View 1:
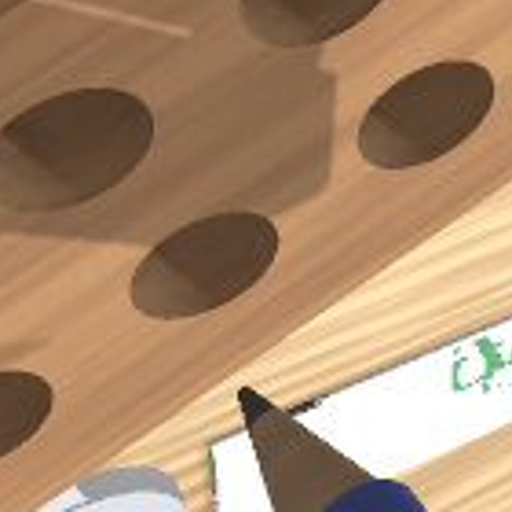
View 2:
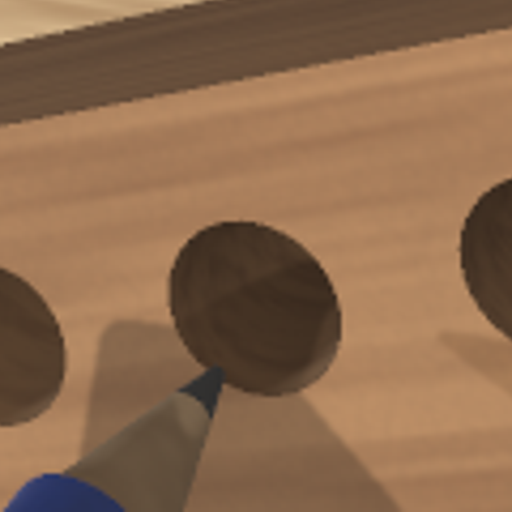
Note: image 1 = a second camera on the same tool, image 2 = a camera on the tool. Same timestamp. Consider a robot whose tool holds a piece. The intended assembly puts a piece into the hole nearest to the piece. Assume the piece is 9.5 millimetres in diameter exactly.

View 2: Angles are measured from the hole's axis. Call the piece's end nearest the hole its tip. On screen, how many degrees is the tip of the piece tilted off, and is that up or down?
15°, up
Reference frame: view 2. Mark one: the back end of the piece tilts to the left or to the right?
left
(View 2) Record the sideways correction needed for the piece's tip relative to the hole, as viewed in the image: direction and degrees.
Left, 10°
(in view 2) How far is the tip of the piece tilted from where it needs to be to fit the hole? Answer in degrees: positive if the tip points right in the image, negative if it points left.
+10°
